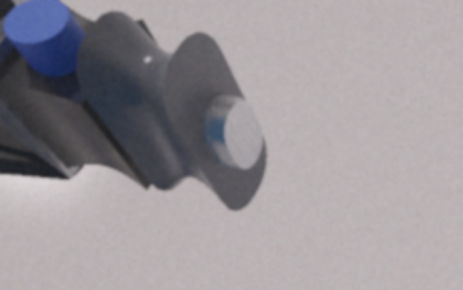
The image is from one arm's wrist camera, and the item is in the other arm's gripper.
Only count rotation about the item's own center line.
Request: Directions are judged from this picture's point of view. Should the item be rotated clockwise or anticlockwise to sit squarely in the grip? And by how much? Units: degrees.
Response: Clockwise, 17 deg
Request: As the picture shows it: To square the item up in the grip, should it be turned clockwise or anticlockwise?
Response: Clockwise
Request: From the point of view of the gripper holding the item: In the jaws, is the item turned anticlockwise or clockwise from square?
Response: Clockwise
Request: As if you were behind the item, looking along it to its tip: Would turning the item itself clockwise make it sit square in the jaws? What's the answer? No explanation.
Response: No
